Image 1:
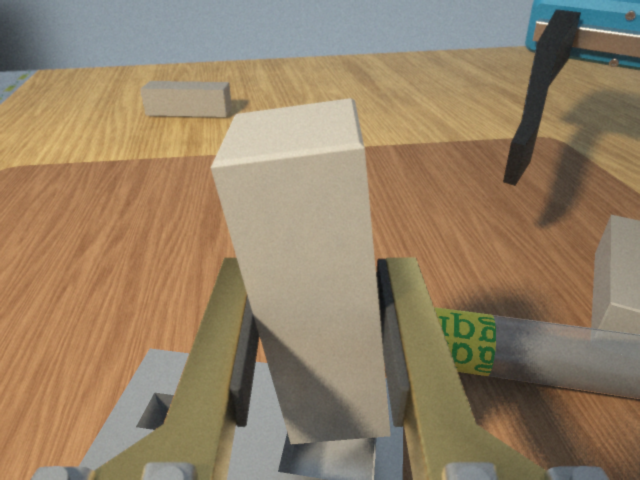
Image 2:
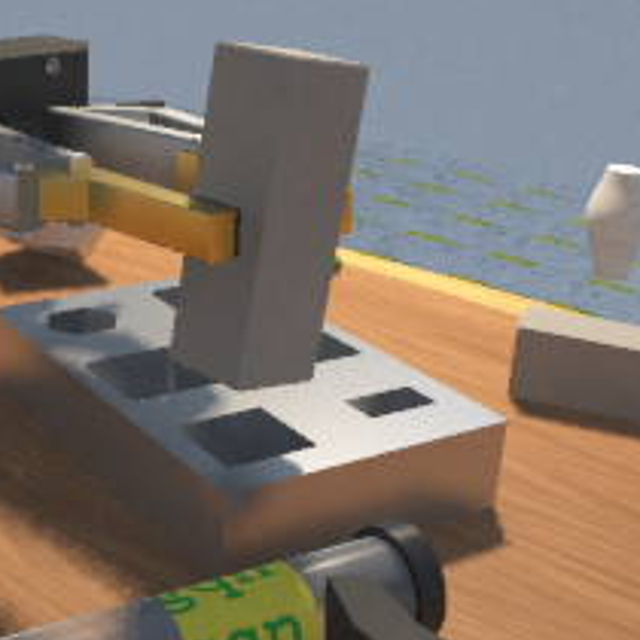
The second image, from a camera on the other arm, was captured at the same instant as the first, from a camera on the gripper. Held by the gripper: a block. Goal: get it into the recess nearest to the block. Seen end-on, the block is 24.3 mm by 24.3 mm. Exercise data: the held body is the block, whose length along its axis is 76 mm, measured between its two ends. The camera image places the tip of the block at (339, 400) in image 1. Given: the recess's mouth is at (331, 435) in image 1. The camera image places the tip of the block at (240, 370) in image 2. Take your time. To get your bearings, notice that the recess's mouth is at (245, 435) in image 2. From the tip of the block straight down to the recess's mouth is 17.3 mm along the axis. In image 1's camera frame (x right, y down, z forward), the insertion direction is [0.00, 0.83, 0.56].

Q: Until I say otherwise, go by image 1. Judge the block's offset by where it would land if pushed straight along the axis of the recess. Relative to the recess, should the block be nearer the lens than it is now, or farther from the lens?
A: Farther

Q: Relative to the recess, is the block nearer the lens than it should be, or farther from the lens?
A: Nearer

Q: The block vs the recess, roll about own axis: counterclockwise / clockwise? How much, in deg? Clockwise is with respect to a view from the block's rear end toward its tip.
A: Counterclockwise, 9°

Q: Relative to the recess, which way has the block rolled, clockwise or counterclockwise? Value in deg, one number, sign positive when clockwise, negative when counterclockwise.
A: -9

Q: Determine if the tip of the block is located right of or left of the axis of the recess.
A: Right

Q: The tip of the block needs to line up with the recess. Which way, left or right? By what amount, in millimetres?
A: Left, 2 mm
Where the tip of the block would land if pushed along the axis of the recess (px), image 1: (337, 438)

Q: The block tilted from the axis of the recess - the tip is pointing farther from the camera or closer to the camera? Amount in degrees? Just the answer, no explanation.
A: Closer, 1°
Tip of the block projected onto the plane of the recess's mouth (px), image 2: (237, 436)
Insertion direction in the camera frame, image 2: [-0.04, 0.86, 0.50]
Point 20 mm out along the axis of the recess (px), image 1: (332, 390)
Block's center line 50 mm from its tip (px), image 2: (274, 163)
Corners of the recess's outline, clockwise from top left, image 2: (173, 426), (260, 406), (318, 445), (228, 468)
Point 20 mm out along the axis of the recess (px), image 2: (249, 359)

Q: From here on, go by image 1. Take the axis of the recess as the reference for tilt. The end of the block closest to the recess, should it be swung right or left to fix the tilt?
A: It should be swung left.

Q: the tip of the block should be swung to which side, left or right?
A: left
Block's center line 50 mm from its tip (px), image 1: (311, 245)
